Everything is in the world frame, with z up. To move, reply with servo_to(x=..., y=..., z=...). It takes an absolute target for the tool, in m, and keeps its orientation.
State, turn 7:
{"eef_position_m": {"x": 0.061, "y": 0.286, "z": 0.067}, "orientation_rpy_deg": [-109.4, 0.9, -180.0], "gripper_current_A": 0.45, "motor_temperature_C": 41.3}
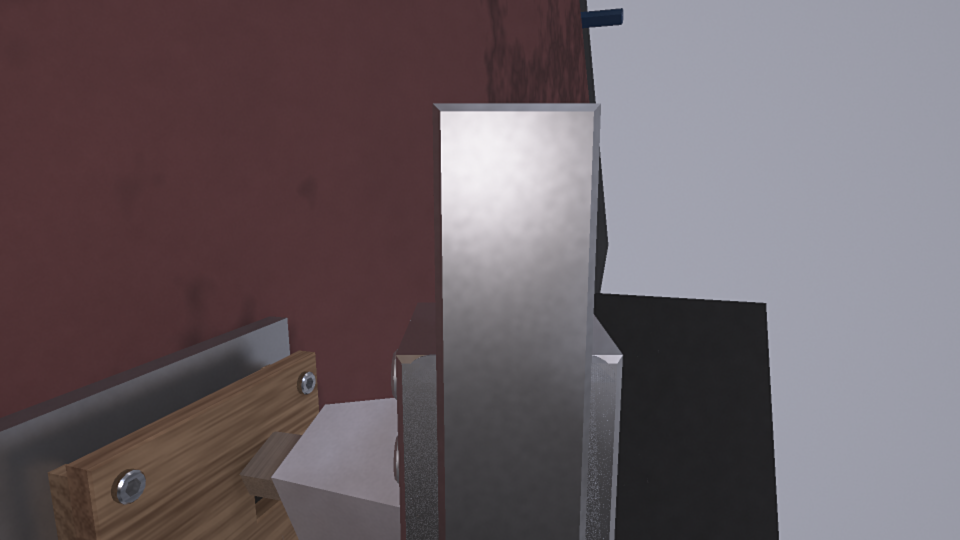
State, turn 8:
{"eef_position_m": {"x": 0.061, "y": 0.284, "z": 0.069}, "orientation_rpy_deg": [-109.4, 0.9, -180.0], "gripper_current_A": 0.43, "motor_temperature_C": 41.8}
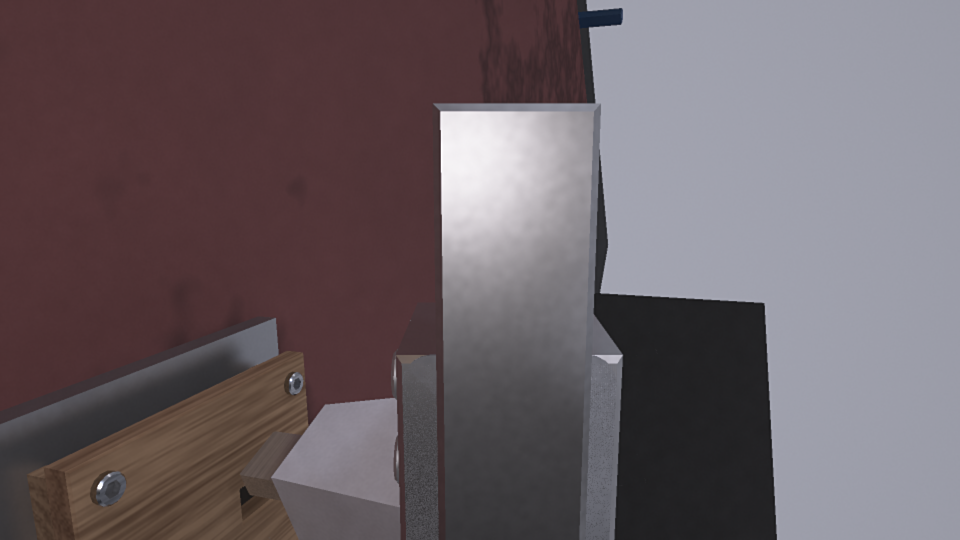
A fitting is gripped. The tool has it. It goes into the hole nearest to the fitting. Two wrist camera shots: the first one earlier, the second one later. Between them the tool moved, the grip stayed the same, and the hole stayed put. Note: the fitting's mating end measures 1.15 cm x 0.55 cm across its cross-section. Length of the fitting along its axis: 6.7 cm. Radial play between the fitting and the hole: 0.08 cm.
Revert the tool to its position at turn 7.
servo_to(x=0.061, y=0.286, z=0.067)
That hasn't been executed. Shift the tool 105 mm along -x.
servo_to(x=-0.044, y=0.284, z=0.069)
